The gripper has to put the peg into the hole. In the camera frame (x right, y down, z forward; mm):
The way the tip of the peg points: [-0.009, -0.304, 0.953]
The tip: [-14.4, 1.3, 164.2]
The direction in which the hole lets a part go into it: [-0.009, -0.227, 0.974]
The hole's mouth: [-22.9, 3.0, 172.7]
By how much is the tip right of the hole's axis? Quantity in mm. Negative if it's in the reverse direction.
8.3
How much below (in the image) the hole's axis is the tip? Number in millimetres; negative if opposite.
-3.6
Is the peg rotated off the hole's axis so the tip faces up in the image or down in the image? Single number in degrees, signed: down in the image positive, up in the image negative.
-4.6
